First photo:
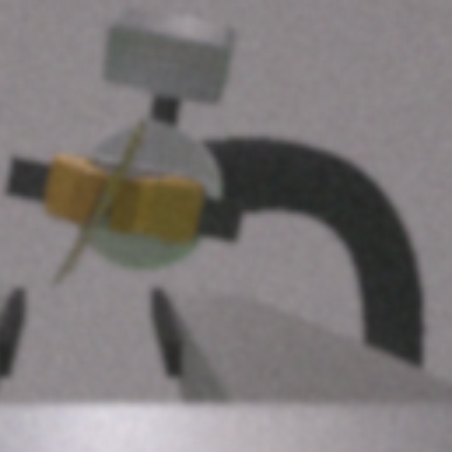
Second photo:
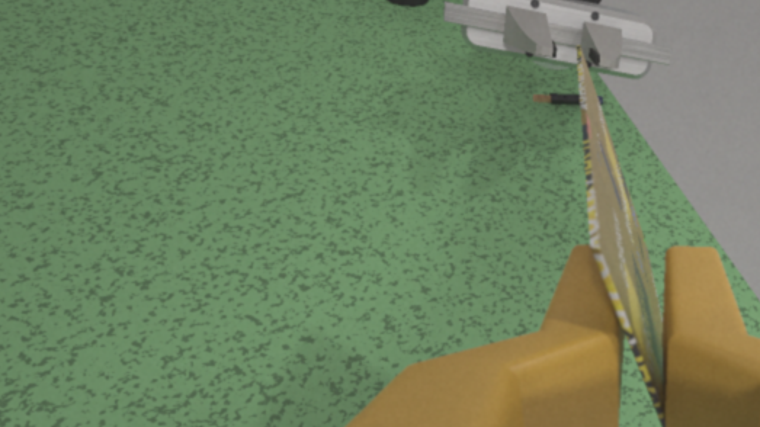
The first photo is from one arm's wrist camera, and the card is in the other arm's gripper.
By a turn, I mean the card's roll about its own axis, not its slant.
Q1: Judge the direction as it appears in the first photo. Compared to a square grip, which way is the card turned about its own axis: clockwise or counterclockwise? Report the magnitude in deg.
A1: clockwise, 17°
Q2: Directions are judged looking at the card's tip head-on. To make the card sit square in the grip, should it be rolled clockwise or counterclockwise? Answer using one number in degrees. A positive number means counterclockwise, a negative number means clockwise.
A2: 17
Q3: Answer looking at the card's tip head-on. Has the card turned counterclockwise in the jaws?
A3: no
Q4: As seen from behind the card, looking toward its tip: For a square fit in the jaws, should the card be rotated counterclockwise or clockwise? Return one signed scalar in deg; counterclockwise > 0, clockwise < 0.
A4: -17
